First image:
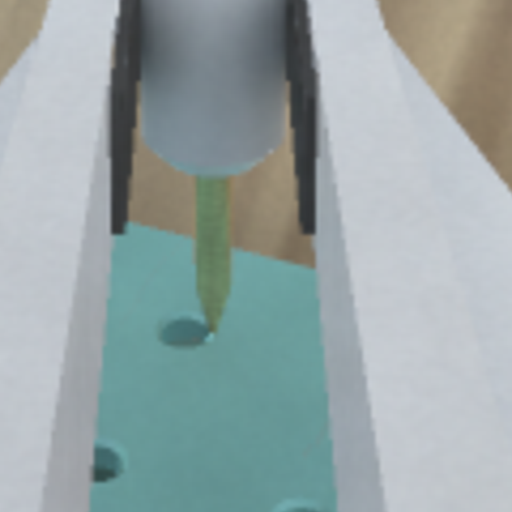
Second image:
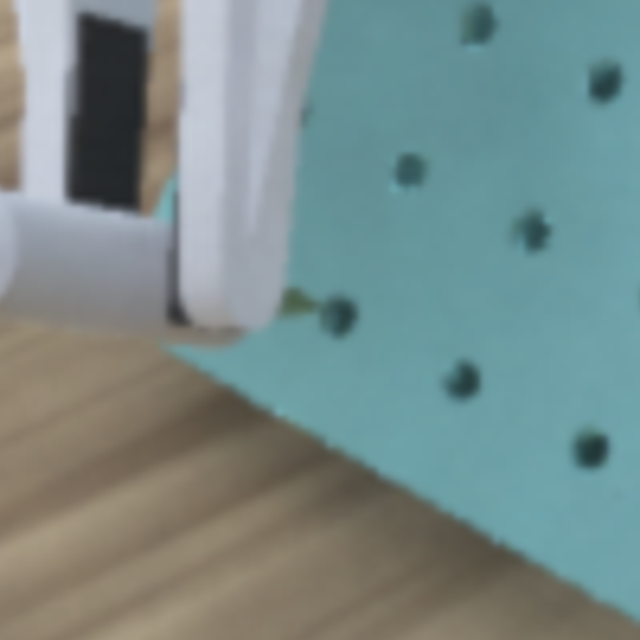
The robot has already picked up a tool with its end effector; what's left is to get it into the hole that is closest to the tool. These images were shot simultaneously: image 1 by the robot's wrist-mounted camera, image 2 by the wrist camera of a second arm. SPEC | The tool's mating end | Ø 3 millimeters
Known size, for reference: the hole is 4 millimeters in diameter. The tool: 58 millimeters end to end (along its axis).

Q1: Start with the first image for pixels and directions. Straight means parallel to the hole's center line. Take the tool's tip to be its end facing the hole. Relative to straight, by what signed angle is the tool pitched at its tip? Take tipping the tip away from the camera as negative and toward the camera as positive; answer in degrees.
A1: +5.4°

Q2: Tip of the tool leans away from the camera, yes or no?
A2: No

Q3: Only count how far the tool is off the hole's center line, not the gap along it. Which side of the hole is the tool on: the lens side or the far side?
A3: the lens side

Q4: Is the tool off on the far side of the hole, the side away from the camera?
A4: No

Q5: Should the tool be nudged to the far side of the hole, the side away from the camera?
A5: Yes

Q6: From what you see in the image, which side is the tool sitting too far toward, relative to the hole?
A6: The right

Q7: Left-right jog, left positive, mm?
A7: 2 mm

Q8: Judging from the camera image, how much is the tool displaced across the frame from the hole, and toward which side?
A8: 2 mm toward the right
